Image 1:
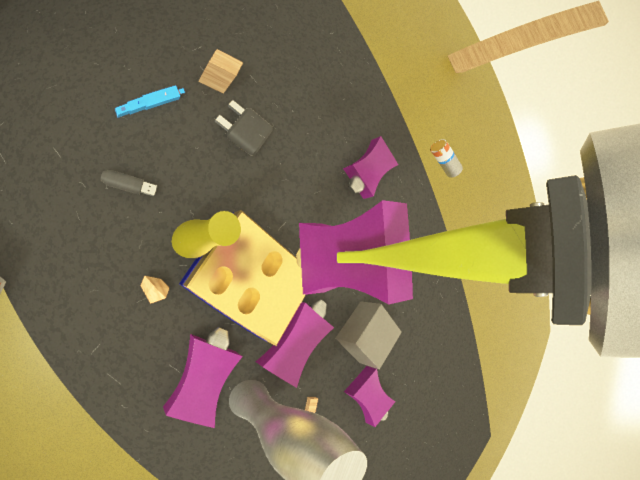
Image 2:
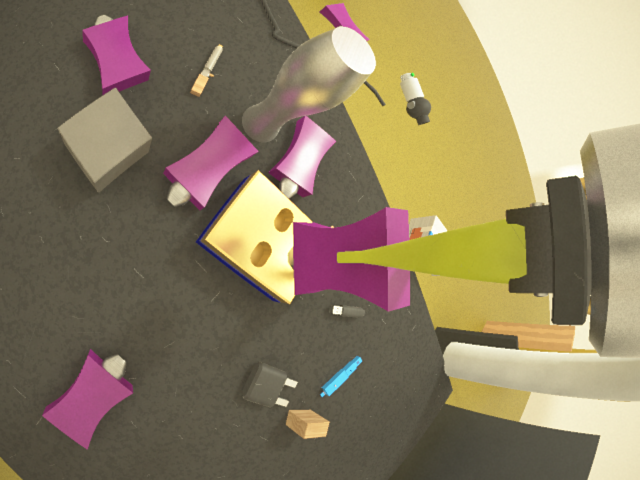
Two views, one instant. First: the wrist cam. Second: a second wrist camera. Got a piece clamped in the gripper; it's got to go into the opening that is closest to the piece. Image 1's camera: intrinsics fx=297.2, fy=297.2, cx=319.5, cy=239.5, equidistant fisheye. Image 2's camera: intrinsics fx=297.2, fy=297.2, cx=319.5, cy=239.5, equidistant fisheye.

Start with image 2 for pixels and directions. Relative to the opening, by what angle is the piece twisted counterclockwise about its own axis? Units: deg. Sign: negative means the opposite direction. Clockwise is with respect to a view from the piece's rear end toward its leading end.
38
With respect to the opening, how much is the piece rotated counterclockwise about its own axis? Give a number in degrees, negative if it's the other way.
38
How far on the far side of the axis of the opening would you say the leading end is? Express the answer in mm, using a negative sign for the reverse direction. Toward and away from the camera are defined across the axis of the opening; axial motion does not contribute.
1.1
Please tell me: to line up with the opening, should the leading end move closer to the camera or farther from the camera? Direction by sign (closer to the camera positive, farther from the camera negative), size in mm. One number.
1.1
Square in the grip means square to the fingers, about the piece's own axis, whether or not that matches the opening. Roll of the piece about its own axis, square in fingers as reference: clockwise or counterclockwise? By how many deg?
0°
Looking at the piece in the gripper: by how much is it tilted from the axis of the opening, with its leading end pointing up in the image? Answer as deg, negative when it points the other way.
1
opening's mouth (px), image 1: (272, 263)
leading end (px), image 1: (300, 259)
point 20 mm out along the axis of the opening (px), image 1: (284, 264)
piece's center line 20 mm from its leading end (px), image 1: (316, 257)
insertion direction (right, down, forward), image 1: [-0.59, 0.06, 0.80]
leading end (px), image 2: (291, 257)
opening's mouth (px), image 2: (261, 254)
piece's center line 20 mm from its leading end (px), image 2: (308, 258)
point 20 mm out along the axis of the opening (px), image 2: (272, 253)
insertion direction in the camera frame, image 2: [-0.59, 0.06, 0.80]
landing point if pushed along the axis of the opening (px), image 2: (262, 258)
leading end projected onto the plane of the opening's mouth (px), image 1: (270, 259)
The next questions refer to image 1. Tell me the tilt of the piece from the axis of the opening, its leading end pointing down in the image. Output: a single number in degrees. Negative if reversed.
1
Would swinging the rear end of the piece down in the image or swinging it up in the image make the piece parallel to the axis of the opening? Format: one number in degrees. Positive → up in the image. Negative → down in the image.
-1
